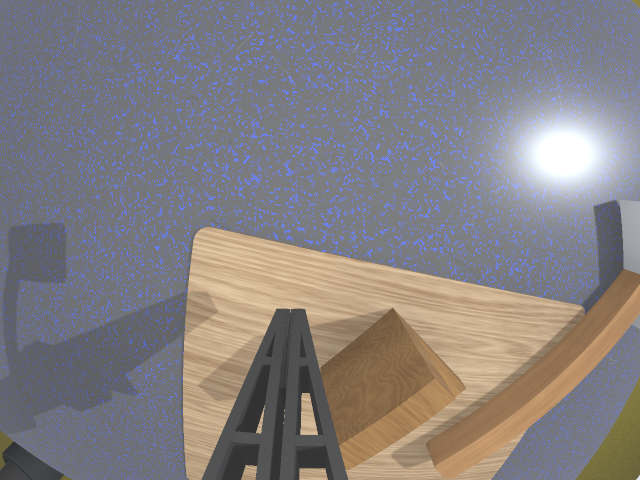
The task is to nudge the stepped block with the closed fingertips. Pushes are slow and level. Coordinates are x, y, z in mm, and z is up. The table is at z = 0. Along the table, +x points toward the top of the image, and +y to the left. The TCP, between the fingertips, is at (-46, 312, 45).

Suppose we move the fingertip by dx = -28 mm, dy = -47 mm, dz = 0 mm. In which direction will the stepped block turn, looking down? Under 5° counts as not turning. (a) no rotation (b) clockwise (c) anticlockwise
b

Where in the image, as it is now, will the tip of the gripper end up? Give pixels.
(408, 378)

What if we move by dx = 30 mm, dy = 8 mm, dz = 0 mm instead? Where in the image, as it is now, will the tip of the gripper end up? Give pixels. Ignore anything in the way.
(268, 242)
